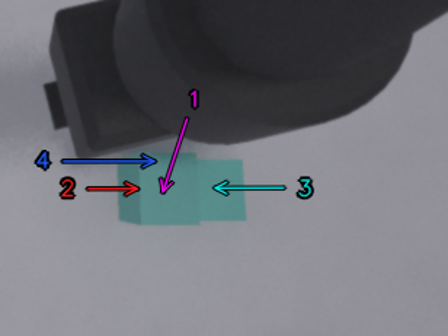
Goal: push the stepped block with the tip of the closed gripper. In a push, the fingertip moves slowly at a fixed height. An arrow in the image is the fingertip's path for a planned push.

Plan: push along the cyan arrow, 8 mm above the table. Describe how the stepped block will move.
It slides along with almost no turn.
